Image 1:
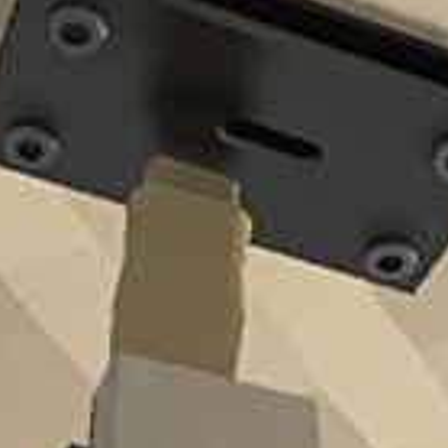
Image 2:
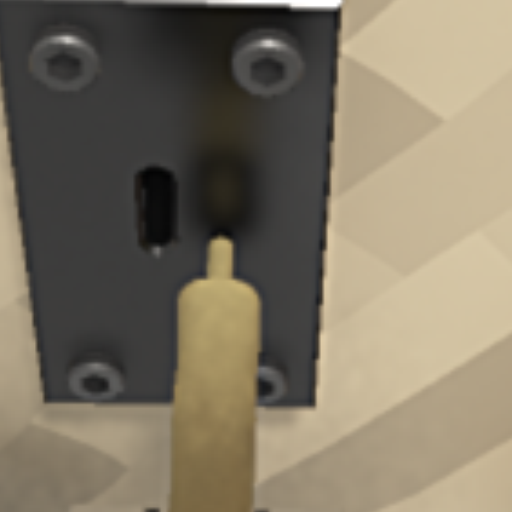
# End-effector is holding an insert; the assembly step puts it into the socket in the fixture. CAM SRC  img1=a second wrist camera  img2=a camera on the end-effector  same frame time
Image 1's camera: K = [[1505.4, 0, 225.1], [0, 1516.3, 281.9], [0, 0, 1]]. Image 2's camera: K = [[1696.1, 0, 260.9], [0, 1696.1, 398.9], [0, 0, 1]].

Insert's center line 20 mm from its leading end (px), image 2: (213, 458)
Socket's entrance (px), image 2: (156, 211)

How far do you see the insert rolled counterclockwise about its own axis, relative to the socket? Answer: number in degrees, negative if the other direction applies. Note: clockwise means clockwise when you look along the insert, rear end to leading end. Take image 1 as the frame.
0
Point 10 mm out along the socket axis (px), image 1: (265, 216)
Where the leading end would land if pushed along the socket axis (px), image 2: (221, 260)
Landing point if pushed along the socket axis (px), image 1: (194, 162)
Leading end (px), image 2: (221, 273)
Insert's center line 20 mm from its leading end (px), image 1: (176, 329)

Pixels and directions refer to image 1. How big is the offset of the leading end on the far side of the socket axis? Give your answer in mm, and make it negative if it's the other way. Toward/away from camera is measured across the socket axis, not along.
+3.5

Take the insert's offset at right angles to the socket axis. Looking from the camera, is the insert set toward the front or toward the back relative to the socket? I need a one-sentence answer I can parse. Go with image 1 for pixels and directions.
It is set toward the back.
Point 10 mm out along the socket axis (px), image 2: (150, 299)
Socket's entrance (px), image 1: (270, 142)

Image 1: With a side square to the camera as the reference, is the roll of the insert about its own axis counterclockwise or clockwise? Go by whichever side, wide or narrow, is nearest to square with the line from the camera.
Clockwise
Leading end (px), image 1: (193, 173)

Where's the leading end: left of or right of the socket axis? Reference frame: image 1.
Left

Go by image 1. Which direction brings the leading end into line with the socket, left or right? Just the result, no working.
Right
